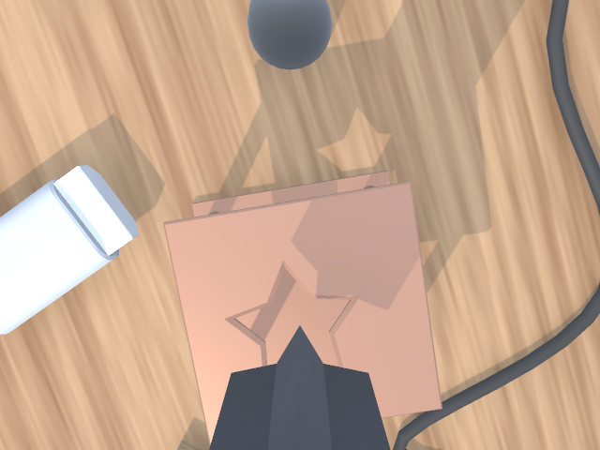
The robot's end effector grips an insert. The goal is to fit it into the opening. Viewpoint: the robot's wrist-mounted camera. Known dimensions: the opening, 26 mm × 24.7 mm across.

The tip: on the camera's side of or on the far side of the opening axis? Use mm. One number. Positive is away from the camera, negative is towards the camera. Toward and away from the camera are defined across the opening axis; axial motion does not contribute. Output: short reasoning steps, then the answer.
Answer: Tip at (299, 390), opening at (295, 329)
Gap along the axis ≈ 17.6 mm
Pushed straight in, it lands at (299, 353)
Its miss has a component of 24.8 px away from the camera
Scale that way ≈ 4.36 px/mm
Offset = 24.8 / 4.36 = 5.7 mm
Answer: 5.7

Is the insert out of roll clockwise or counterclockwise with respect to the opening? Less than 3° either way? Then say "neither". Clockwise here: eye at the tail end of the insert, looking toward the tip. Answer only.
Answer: clockwise

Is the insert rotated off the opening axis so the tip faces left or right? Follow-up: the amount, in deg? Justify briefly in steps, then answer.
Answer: Tip at (299, 390)
10 mm back along its center line: (299, 417)
If it were straight, that would be at (299, 417)
The difference has a component of 0.0 px left
At about 5.87 px/mm, that's 0.0 / 5.87 = 0.0 mm
Its tail end leans asin(0.0 / 10) = 0° that way
Answer: 0°

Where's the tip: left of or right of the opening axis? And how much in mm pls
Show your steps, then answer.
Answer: Tip at (299, 390), opening at (295, 329)
Gap along the axis ≈ 17.6 mm
Pushed straight in, it lands at (299, 353)
Its miss has a component of 4.8 px right
Scale that way ≈ 4.57 px/mm
Offset = 4.8 / 4.57 = 1.1 mm
Answer: 1.1 mm right
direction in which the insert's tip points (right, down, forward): [0.00, -0.15, 0.99]
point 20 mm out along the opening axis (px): (294, 367)
